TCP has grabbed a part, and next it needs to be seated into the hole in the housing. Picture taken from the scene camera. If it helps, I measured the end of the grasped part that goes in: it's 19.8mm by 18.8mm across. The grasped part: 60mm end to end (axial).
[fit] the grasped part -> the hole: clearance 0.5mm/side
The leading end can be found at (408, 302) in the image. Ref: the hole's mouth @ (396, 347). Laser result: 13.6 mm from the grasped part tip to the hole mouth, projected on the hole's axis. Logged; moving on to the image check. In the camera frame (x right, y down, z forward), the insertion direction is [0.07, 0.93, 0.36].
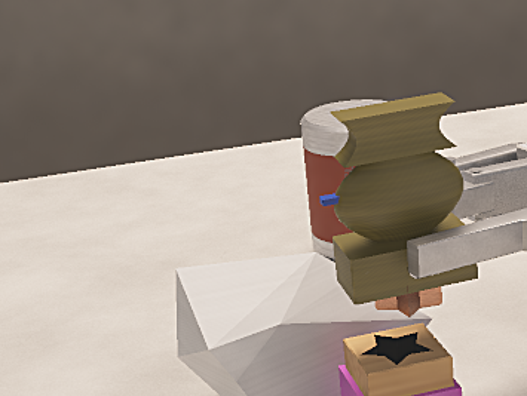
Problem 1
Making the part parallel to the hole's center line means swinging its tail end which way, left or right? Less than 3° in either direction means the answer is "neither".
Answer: neither

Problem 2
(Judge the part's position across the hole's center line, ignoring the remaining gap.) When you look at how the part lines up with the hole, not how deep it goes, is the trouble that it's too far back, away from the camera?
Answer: Yes

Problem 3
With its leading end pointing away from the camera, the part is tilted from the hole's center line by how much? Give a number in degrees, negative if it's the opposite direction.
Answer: 1.0

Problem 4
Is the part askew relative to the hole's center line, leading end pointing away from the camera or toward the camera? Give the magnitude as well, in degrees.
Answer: Away, 1.0°

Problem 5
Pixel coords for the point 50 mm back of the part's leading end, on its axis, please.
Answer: (394, 141)

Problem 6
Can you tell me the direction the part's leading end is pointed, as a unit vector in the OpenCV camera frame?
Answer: [0.09, 0.92, 0.38]

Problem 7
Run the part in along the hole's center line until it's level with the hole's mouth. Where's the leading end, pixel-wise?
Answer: (411, 343)

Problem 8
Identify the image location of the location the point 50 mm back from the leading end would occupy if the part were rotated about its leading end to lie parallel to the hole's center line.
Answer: (398, 140)
